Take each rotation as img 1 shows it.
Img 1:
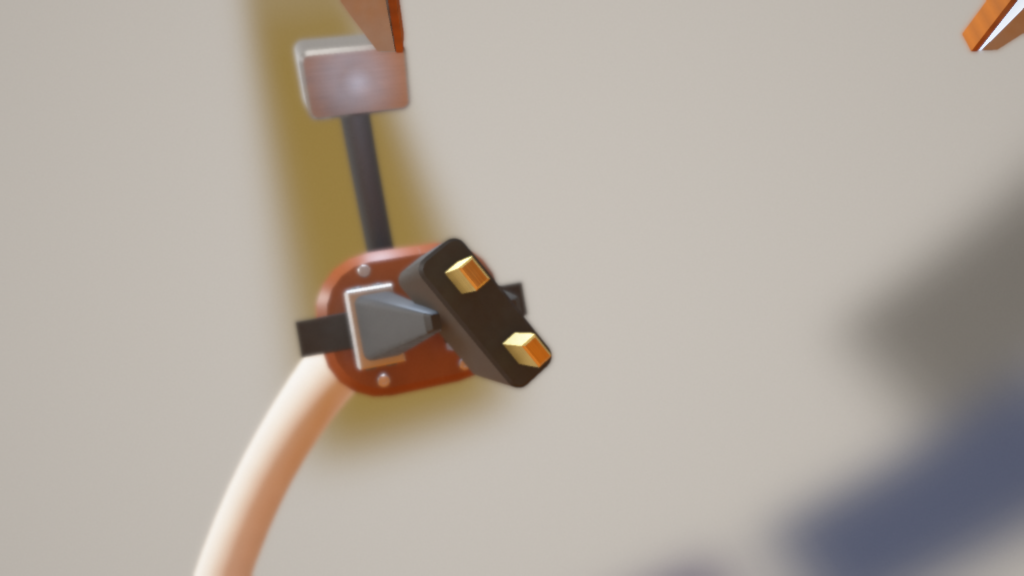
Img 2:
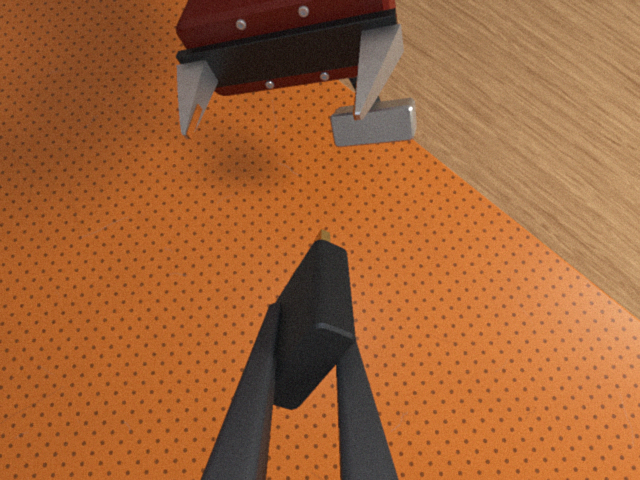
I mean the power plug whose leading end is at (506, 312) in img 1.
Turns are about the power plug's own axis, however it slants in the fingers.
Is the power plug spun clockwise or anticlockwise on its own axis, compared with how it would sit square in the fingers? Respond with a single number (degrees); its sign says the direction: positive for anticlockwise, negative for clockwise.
+30

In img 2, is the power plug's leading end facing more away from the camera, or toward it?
Away

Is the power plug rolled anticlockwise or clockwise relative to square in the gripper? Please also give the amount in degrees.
Anticlockwise, 30°
